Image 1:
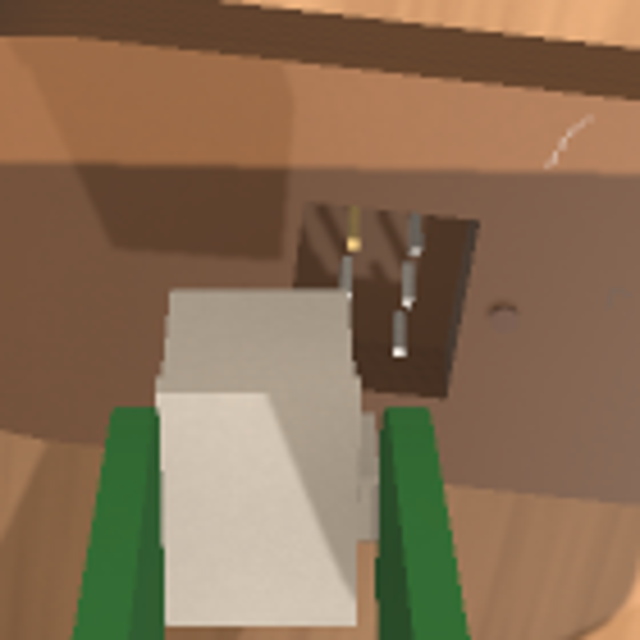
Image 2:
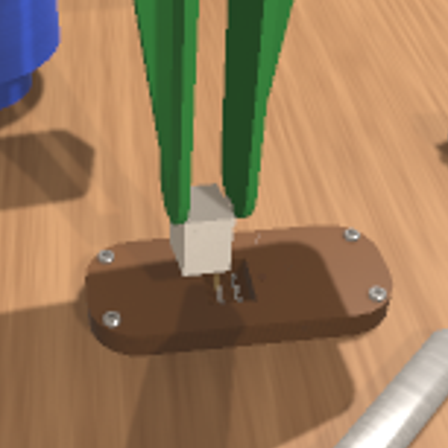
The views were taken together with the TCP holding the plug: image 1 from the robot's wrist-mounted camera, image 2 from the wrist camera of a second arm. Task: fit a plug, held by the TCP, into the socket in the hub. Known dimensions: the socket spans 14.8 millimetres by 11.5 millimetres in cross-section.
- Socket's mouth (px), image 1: [377, 303]
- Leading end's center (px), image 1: [259, 387]
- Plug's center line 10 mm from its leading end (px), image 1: [258, 470]
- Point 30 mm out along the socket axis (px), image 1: [370, 615]
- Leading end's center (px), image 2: [199, 257]
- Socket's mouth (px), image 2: [227, 280]
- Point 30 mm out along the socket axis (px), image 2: [232, 184]
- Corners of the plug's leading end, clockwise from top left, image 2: [169, 243], [213, 238], [230, 271], [183, 277]
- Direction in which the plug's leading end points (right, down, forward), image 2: [-0.02, 0.85, 0.52]
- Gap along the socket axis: 9.6 mm
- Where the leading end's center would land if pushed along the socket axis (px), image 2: [198, 285]
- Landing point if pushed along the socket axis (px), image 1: [268, 301]

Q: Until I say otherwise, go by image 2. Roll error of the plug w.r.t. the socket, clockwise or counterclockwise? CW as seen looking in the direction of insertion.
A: Counterclockwise

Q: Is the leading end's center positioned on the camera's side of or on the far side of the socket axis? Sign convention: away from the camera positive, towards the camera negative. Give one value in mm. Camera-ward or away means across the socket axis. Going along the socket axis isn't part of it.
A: -2.1

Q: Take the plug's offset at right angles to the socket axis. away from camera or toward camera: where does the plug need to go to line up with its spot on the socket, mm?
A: away from camera, 2.1 mm

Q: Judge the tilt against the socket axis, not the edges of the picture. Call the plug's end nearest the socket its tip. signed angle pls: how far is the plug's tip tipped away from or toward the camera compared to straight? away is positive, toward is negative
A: -8.8°

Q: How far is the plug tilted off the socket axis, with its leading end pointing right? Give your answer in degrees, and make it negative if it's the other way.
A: -0.7

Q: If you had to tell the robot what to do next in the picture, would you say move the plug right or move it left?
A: I'd say move it right.

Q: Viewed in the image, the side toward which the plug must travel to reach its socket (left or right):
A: Right

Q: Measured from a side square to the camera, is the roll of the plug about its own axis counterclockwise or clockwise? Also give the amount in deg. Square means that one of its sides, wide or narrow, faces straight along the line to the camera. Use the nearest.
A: 15.8° counterclockwise
